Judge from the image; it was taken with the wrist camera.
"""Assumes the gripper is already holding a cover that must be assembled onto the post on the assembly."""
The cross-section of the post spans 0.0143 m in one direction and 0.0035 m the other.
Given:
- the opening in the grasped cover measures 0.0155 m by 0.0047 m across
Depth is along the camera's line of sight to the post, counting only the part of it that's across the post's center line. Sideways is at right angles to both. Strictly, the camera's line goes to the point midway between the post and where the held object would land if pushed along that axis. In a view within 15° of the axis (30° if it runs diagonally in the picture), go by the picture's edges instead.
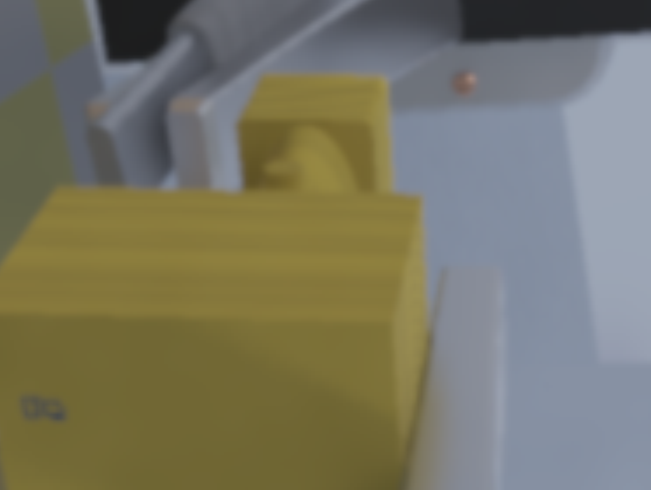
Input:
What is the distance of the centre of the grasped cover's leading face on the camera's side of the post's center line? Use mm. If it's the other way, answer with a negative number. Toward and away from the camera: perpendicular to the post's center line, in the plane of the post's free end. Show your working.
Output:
Leading end at (331, 170), post at (110, 177)
Gap along the axis ≈ 0.9 mm
Pushed straight on, it lands at (333, 166)
Its miss has a component of 133.3 px towards the camera
Scale that way ≈ 6.8 px/mm
Offset = 133.3 / 6.8 = 19.6 mm
=> 19.6
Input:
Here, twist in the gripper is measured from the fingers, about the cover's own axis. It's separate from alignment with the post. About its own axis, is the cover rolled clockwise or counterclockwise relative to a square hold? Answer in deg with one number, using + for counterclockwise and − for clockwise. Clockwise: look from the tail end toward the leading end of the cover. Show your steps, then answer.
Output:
Across its leading end, its midline runs from (268, 169) to (393, 171)
Square in the fingers, that would run from (268, 169) to (393, 171)
So it's rolled about 0°
=> 0
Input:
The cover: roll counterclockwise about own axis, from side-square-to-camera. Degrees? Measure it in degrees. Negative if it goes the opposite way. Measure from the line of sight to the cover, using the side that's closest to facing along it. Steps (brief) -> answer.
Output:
Across its leading end, its midline runs from (268, 169) to (393, 171)
Square to the camera, that would run from (270, 149) to (390, 191)
So it's rolled about 21° counterclockwise
=> 21
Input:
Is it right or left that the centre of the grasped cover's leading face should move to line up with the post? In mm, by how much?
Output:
left, 20.9 mm
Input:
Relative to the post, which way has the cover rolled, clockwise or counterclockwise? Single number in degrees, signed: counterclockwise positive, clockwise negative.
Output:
-7
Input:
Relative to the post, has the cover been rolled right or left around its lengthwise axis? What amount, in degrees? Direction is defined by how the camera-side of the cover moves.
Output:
right, 7 degrees
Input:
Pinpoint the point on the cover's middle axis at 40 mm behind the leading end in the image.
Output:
(247, 400)
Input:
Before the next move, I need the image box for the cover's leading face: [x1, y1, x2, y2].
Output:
[258, 71, 398, 263]
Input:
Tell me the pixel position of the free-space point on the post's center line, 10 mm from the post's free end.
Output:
(72, 221)
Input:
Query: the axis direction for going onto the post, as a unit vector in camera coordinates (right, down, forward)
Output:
[0.16, -0.40, 0.91]
